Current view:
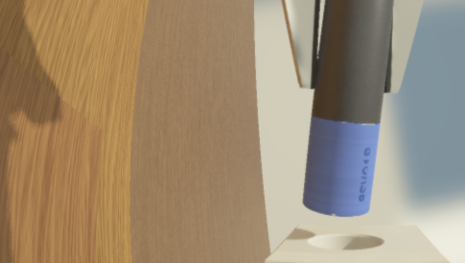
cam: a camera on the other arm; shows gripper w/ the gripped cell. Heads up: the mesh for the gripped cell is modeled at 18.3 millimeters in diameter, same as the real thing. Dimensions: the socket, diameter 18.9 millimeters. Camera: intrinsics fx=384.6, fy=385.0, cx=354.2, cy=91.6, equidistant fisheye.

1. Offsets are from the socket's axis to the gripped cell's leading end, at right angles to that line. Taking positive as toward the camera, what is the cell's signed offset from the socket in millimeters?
-4 mm
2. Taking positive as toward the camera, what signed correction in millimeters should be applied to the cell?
+4 mm
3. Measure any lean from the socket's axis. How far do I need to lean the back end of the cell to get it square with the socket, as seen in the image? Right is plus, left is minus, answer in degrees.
-6°
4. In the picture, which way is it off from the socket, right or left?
left
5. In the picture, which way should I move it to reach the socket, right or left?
right
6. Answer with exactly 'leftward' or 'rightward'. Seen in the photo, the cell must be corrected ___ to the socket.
rightward
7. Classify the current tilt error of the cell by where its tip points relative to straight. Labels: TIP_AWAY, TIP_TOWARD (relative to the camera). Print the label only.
TIP_AWAY
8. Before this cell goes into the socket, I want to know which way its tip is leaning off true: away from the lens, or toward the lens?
Away from the lens
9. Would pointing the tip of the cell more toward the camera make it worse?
No
